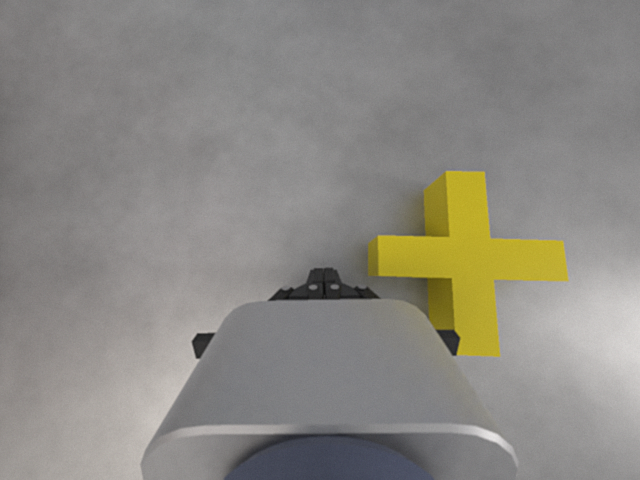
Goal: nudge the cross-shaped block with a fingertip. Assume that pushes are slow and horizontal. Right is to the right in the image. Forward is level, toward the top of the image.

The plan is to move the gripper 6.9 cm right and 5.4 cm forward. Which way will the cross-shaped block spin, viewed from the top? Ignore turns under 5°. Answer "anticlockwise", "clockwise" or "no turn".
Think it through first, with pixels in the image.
The push goes from (323, 277) to (420, 199).
In the image, it goes mostly right.
The center of mass is at (455, 259). Projected to the push's height, it's at (446, 261).
The push's line passes above the center of mass.
Pushing right, above the center of mass, turns it clockwise.
Answer: clockwise
